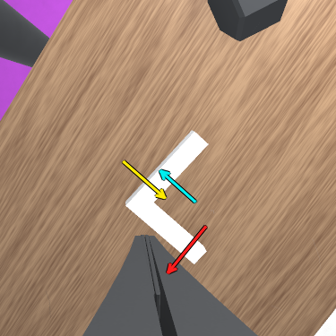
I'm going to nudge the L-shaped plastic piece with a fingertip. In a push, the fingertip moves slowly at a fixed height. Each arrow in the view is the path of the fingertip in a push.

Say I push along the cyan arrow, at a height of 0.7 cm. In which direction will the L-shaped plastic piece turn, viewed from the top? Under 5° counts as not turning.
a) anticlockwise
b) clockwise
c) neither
a
